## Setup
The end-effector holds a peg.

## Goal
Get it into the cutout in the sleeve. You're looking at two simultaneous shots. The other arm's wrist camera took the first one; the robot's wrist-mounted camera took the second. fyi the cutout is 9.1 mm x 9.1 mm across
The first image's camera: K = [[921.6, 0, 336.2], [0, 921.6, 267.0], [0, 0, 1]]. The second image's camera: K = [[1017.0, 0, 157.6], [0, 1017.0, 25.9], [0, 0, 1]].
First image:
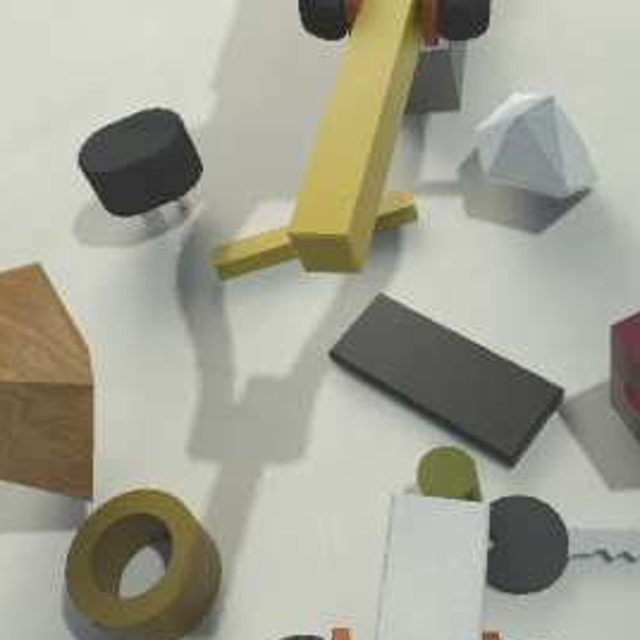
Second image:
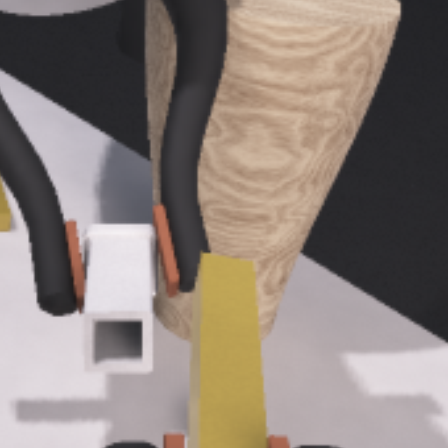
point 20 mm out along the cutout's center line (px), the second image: (115, 410)
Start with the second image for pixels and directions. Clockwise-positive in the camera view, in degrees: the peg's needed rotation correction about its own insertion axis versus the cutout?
-10°
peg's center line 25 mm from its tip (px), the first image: (364, 118)
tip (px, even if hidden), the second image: (223, 278)
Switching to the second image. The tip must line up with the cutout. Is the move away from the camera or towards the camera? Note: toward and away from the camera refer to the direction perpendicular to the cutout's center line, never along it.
away
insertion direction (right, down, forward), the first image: [-0.15, 0.83, -0.54]
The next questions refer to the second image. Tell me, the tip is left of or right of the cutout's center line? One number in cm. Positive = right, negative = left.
1.82
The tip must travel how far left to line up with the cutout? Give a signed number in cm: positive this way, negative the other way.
1.82
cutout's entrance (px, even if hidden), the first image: (440, 514)
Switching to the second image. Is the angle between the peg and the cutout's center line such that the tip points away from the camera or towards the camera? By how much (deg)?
2° towards
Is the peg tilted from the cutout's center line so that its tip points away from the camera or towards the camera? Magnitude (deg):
2° towards
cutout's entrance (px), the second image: (118, 342)
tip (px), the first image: (324, 256)
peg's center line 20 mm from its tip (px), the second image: (224, 356)
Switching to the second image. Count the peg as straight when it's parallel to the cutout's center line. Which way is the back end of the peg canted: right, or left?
It's canted left.
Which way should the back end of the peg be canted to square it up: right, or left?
It should be canted right.
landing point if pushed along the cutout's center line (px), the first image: (292, 422)
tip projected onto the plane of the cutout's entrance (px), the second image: (212, 212)
